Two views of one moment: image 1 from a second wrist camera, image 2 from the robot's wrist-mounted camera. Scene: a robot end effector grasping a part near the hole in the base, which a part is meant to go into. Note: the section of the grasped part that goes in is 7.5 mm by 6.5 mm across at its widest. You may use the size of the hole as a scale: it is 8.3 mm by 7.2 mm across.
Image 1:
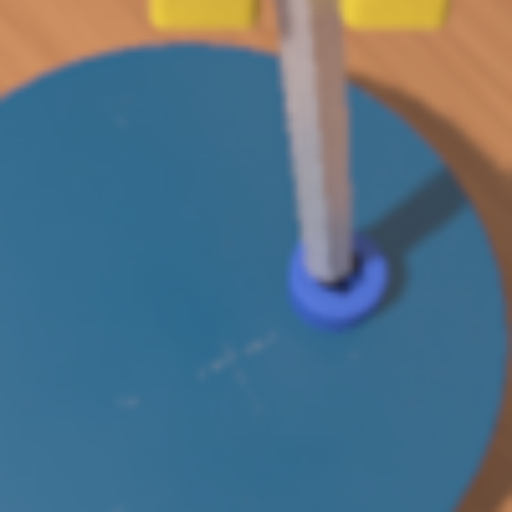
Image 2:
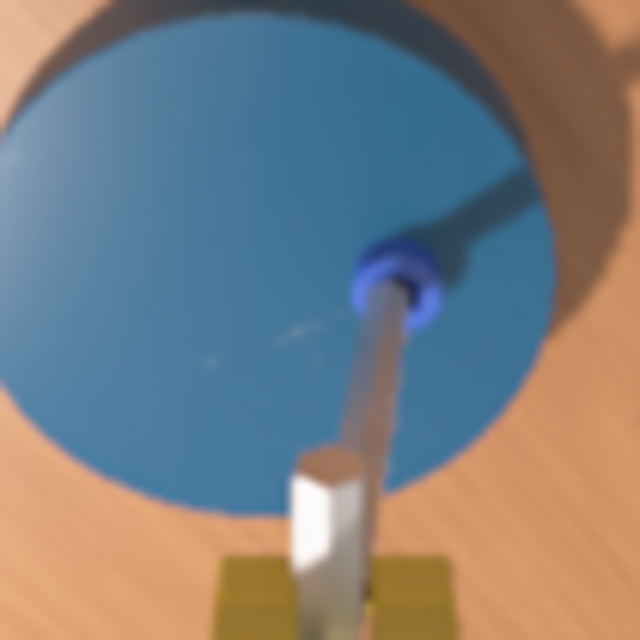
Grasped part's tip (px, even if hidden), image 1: [328, 260]
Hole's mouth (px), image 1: [339, 270]
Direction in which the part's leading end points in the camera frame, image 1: [0.12, 0.53, 0.84]
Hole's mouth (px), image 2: [398, 297]
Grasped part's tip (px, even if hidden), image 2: [388, 298]
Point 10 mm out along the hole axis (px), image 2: [401, 332]
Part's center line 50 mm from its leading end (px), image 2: [355, 501]
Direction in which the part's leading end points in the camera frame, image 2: [0.12, -0.69, 0.72]
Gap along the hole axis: 1.8 mm
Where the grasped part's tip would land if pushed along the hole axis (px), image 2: [388, 292]
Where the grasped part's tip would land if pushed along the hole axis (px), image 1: [327, 265]

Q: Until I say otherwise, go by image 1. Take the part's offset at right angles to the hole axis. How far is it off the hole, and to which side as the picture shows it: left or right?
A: 1.8 mm to the left

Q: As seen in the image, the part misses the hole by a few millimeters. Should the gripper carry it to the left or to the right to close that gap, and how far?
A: To the right, 1.8 mm

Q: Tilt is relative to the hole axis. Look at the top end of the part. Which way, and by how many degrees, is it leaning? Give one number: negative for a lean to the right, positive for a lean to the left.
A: +7°

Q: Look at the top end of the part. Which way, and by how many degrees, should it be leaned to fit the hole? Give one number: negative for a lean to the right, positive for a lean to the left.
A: -7°

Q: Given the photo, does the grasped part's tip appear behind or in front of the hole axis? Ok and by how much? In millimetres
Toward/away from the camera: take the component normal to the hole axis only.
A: Behind, 0.4 mm

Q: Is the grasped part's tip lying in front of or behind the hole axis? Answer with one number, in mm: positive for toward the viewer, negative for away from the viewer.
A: -0.4
